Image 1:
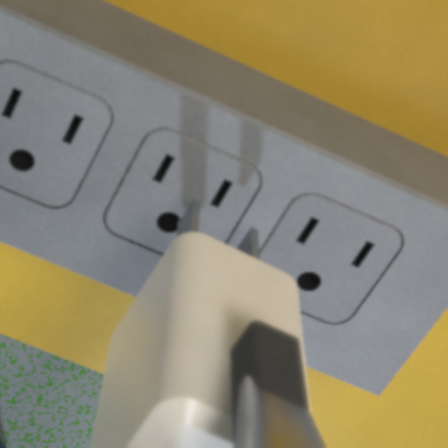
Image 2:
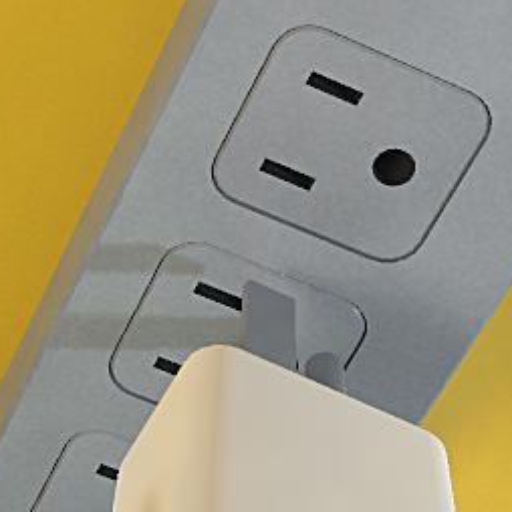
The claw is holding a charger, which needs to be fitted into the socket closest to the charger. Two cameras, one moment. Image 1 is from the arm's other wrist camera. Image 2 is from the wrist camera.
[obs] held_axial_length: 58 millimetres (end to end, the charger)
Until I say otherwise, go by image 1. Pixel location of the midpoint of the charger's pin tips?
[205, 243]

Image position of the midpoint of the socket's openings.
[181, 200]

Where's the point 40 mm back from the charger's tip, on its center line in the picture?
[197, 404]

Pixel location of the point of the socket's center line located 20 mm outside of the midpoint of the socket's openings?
[176, 264]

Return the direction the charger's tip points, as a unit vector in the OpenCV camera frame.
[0.06, -0.40, 0.92]

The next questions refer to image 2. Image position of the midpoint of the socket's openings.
[236, 348]

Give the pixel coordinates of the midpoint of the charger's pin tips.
[282, 346]

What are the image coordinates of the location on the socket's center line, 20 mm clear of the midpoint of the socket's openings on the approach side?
[230, 457]

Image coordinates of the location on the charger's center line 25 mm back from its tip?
[281, 496]

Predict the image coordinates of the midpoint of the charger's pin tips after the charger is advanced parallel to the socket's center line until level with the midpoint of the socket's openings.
[282, 316]

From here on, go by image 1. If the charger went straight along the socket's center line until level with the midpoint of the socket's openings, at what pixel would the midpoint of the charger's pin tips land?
[205, 225]

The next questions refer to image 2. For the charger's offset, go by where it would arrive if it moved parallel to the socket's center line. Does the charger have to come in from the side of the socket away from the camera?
No

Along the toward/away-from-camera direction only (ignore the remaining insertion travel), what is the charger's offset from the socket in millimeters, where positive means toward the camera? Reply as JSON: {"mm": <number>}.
{"mm": 5.2}

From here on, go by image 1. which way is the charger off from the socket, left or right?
right

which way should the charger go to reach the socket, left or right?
left

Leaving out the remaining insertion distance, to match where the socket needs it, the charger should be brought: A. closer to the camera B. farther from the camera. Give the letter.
A

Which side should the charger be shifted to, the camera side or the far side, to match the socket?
The camera side, 5.6 mm.
